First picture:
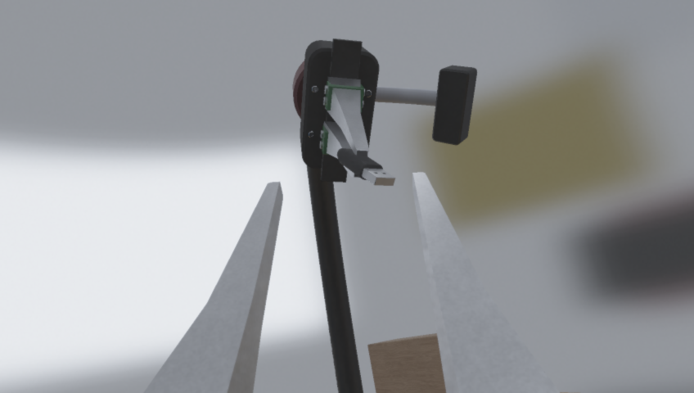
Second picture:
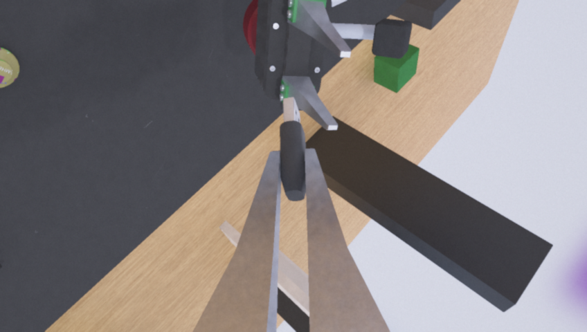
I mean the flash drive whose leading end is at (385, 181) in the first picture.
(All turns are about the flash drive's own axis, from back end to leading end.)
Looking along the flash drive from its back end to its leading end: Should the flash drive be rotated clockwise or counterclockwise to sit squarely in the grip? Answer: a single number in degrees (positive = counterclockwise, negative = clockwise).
-8.2

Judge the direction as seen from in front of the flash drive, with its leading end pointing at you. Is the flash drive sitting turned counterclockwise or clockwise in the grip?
Clockwise
